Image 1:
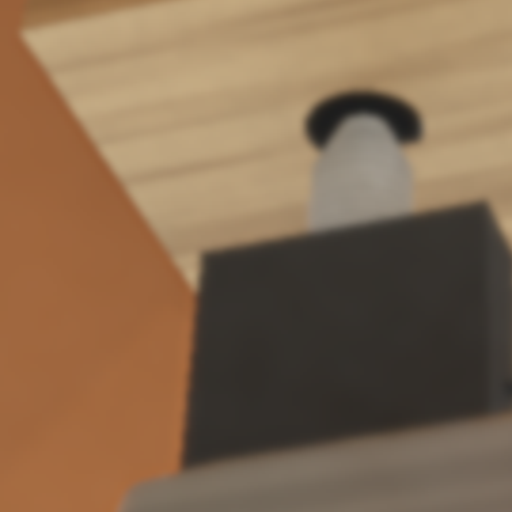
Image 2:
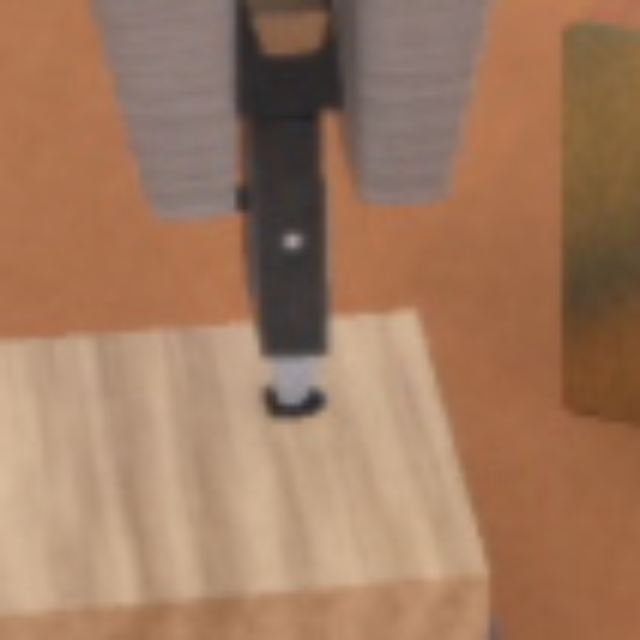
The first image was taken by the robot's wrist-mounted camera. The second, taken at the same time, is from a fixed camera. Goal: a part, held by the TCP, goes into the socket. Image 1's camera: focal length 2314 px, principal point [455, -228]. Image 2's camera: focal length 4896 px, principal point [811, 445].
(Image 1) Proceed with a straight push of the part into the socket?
Yes. It's lined up and straight, so guide it straight in.
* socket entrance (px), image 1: [364, 127]
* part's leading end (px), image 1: [363, 130]
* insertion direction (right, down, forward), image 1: [0.00, -0.69, 0.73]
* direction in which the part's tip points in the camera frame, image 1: [0.00, -0.69, 0.73]
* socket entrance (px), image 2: [288, 400]
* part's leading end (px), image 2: [288, 398]
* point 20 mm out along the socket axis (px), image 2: [279, 117]
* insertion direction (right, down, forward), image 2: [-0.02, 0.87, 0.50]
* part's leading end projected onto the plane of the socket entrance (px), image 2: [288, 400]
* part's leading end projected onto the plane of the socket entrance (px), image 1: [364, 127]
